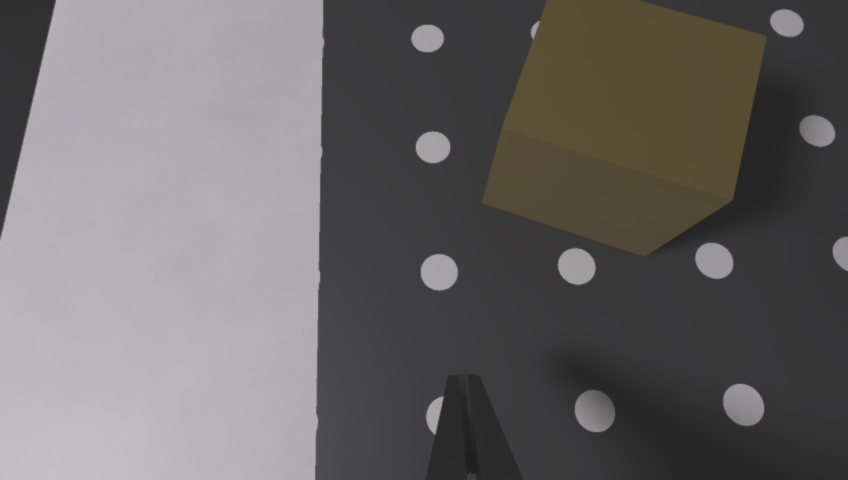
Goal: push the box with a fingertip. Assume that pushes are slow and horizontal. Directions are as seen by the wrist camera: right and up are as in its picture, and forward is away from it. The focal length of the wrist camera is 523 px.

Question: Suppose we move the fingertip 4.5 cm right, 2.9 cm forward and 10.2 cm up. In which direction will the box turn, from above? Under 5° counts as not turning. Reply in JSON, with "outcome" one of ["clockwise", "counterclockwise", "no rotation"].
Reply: {"outcome": "clockwise"}

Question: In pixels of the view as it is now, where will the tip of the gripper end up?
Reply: (579, 83)

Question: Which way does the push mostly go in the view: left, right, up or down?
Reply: up

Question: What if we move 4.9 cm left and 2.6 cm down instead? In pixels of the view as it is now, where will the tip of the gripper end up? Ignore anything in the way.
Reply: (306, 467)

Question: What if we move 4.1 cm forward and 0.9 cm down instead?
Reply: (455, 375)

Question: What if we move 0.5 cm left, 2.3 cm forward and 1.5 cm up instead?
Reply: (443, 322)

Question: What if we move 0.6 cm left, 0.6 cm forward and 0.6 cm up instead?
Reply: (443, 359)
